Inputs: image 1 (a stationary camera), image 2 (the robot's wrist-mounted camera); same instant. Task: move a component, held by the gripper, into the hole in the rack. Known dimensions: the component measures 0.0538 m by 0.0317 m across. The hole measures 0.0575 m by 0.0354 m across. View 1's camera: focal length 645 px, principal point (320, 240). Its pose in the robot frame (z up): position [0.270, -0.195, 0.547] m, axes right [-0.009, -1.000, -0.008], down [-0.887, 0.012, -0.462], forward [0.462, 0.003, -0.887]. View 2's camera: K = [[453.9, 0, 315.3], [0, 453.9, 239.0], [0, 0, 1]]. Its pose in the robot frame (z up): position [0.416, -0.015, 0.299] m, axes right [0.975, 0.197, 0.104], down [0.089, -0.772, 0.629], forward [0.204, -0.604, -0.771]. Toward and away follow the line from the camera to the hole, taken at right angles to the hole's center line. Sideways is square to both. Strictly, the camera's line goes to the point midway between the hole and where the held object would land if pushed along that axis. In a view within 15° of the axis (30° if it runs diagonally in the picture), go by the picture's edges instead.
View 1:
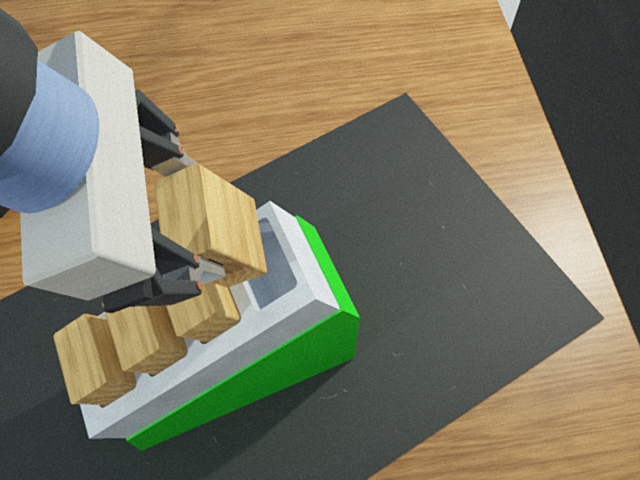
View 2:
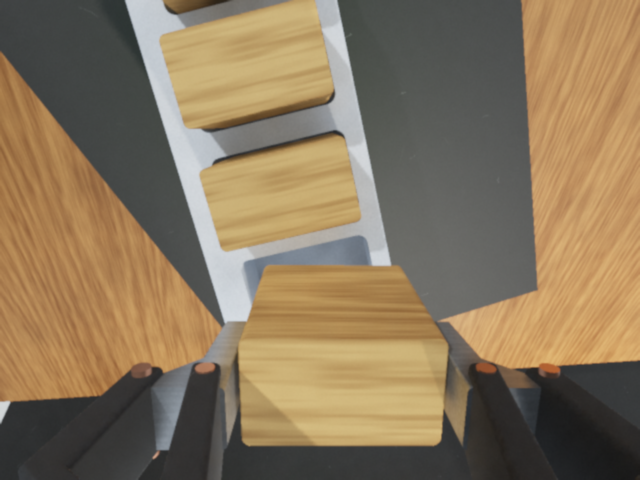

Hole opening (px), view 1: (261, 263)
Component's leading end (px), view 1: (239, 242)
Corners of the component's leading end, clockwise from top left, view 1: (212, 213), (253, 197), (267, 273), (224, 288)
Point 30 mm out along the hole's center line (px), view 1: (238, 252)
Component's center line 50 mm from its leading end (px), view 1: (195, 220)
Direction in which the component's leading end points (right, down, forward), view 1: [0.40, 0.26, 0.88]
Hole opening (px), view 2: (311, 284)
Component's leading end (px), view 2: (332, 303)
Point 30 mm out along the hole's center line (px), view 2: (310, 311)
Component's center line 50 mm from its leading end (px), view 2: (339, 368)
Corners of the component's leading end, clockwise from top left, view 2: (263, 264), (402, 265), (398, 339), (265, 339)
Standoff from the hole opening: 24 mm
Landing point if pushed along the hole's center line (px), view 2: (330, 282)
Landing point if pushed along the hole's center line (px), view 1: (257, 251)
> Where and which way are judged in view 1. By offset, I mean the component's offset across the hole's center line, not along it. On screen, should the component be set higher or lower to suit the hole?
lower
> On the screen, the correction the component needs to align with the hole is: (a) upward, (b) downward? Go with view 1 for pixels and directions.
(b) downward
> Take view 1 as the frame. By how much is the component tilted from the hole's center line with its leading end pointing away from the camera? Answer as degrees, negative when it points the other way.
0.0
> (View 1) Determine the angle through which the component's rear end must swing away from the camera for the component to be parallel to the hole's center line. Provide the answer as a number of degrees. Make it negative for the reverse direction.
0.0
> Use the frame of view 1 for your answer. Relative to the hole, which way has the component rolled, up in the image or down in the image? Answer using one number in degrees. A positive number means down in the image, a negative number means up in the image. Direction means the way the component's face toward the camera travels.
13.5
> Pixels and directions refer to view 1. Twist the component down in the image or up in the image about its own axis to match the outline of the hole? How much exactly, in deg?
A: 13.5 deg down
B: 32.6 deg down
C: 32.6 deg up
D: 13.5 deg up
D
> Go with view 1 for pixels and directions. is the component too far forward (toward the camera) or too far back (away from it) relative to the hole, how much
too far back, 7 mm
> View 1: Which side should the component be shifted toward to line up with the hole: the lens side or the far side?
the lens side
